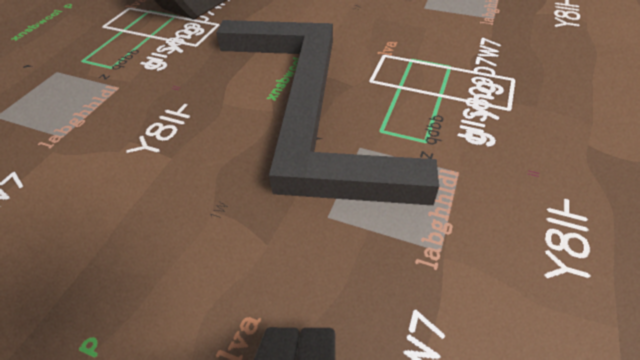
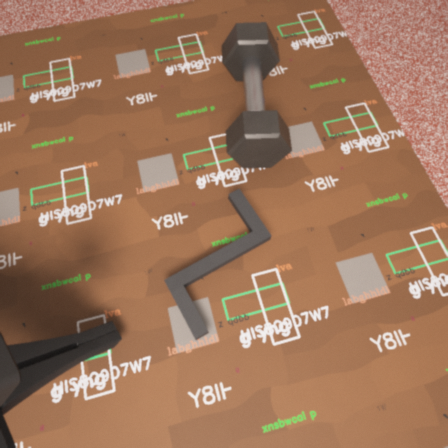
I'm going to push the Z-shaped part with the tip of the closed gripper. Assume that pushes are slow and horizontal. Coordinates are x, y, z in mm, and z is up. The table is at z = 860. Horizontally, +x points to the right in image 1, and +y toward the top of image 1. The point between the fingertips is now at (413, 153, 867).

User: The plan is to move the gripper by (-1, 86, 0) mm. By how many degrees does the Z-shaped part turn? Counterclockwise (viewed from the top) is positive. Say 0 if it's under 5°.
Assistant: 0

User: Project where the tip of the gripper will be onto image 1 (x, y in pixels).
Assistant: (305, 151)

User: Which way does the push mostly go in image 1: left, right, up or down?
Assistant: up

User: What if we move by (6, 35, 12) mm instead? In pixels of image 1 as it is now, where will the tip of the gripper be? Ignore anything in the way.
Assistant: (320, 234)
